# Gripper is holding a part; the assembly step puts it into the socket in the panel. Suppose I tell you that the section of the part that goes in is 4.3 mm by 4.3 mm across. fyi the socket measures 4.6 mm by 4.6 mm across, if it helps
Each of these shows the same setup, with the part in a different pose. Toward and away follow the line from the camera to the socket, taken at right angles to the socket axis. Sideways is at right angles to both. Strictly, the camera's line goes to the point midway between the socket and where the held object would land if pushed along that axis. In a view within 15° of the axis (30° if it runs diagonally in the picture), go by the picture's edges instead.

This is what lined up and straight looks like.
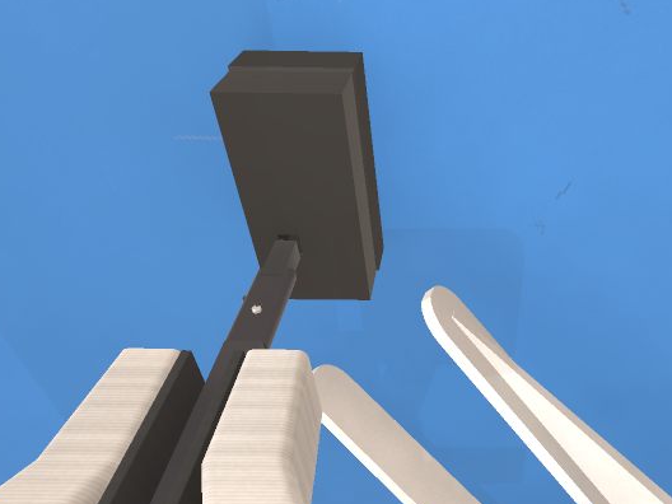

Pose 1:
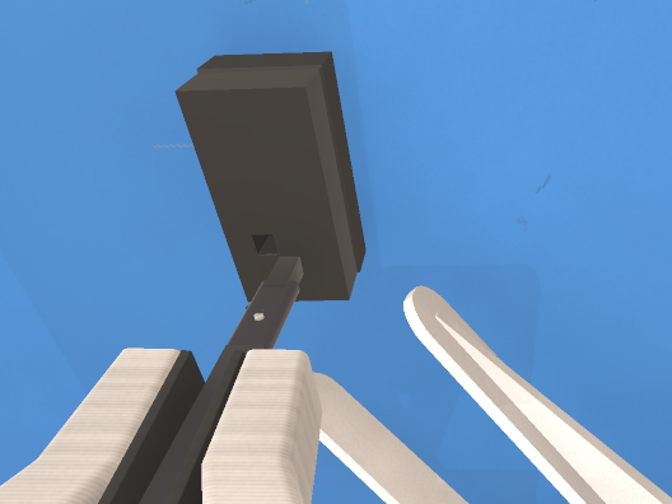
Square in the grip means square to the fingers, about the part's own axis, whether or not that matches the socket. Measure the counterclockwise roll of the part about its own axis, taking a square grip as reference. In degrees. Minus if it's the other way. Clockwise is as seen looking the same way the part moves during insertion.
1

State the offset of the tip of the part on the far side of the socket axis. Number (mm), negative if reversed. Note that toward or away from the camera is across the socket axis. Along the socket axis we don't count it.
0.6

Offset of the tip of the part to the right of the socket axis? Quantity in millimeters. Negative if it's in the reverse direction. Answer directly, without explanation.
6.6

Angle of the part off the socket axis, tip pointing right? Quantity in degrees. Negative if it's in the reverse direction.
1

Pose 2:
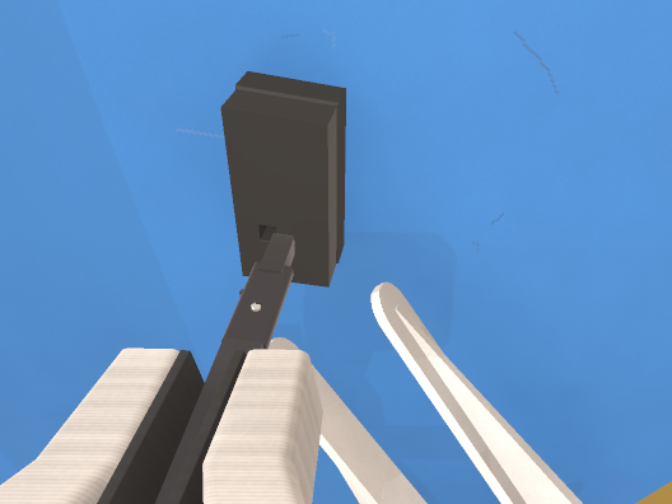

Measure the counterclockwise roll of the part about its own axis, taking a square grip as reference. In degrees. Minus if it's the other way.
-10

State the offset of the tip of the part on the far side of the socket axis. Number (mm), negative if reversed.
-18.9

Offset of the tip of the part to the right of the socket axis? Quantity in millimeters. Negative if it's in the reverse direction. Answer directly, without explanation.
4.0

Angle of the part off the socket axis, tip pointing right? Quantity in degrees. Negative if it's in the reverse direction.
-2

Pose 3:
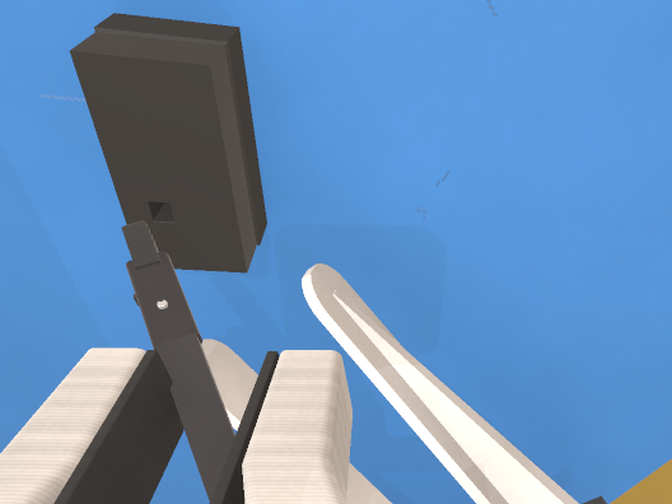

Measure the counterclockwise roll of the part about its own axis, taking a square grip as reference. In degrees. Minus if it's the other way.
-3

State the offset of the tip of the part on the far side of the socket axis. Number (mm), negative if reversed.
-2.3

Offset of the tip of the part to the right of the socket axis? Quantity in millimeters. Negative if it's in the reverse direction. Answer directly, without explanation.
-2.1

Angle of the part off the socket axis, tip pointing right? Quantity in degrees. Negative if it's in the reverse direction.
-26

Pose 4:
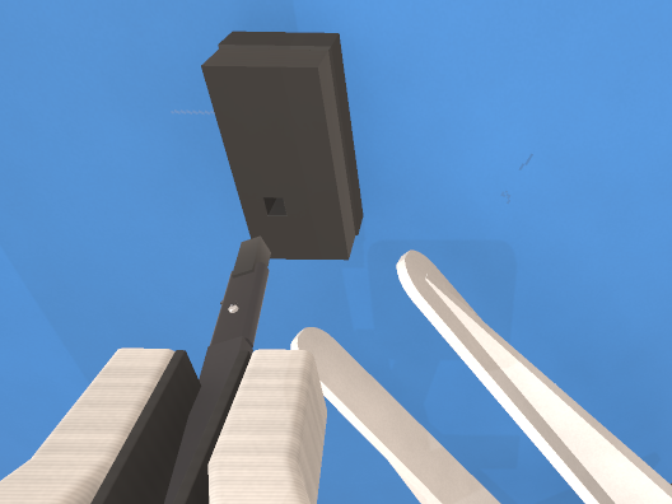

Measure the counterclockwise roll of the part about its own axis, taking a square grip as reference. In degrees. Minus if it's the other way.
16

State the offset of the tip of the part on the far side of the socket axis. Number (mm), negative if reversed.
-2.3

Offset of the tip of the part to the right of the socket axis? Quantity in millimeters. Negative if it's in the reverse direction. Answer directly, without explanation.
0.1

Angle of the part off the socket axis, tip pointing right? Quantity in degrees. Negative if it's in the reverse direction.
-6

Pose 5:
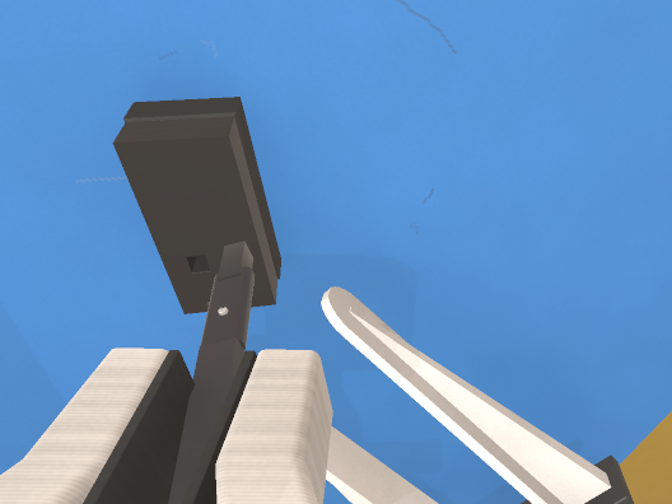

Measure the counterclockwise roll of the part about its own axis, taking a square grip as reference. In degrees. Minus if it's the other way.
10

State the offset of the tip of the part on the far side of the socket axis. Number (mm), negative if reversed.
-19.6

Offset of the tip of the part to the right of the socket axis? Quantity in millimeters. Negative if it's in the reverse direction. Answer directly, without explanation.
7.7

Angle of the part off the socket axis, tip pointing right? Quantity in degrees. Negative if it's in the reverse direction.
0

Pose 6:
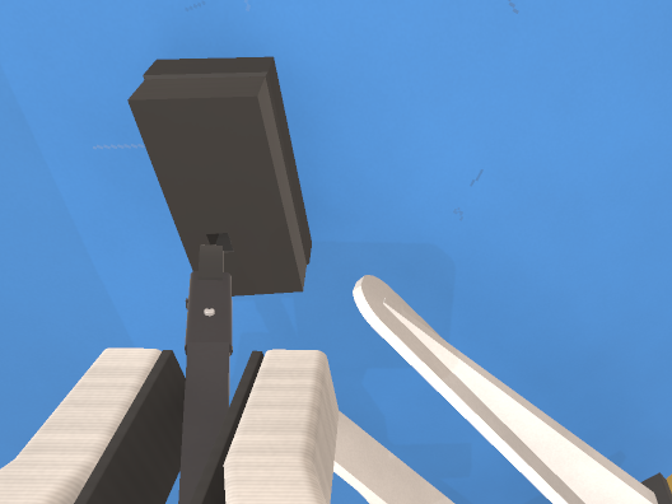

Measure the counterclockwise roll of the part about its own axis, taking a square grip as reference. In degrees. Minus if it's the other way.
-13

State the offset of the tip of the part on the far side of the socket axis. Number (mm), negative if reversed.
-2.8

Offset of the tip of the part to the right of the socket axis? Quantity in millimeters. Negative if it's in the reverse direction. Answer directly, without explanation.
-0.9

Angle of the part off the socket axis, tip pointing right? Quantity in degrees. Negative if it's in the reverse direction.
-8

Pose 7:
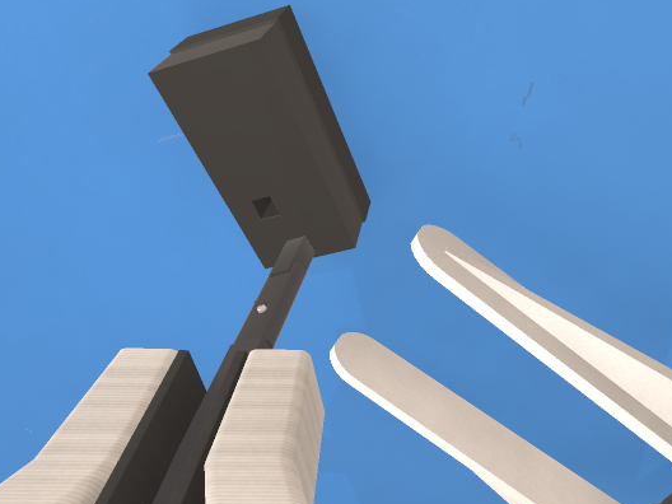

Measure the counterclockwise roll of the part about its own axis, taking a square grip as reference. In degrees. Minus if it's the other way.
20

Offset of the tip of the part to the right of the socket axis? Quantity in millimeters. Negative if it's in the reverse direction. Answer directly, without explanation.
9.8

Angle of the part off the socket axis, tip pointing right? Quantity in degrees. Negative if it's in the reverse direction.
2
